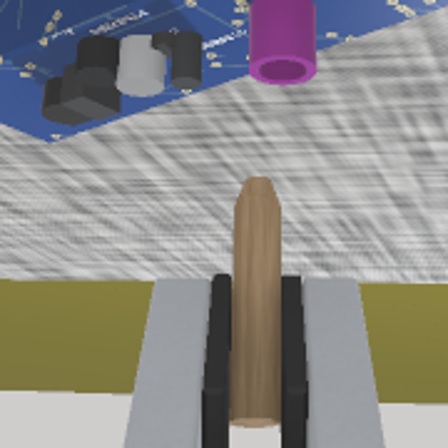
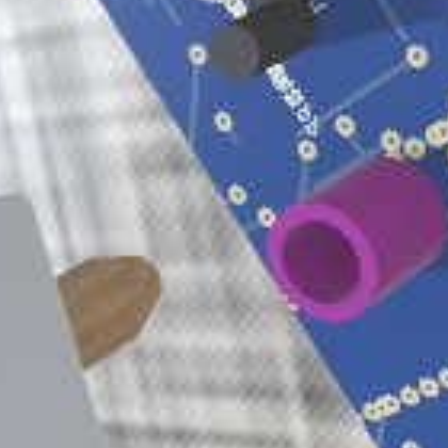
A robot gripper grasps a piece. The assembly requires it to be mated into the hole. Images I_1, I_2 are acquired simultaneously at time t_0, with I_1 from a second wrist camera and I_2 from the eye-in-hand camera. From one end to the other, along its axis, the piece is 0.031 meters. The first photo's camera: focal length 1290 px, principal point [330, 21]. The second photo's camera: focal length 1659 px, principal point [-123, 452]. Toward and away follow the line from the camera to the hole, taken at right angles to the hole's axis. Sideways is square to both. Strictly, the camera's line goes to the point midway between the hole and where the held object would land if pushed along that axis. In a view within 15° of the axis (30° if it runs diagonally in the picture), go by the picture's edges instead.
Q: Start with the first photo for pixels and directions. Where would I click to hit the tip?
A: [258, 181]
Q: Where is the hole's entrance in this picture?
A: [282, 70]
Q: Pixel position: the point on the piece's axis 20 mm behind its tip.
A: [256, 332]
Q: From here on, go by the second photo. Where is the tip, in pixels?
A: [141, 279]
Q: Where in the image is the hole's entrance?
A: [320, 262]
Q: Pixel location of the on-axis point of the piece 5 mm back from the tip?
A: [94, 308]
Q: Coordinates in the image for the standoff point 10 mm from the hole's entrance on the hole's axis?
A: [237, 318]
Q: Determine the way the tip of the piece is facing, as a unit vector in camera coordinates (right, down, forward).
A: [0.71, -0.44, 0.55]
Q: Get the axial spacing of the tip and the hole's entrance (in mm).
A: 13.6
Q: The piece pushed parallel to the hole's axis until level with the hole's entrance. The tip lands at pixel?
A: [258, 207]
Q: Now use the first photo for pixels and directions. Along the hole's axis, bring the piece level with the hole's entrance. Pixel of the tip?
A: [259, 87]
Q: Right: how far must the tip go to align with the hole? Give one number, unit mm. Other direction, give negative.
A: +3.1
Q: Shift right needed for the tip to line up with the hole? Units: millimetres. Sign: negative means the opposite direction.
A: +3.1
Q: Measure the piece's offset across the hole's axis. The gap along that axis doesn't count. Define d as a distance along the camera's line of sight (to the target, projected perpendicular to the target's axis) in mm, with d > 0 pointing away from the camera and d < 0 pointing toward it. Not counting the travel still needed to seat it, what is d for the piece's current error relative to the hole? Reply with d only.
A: 5.2
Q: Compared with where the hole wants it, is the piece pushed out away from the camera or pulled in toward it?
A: Pushed out
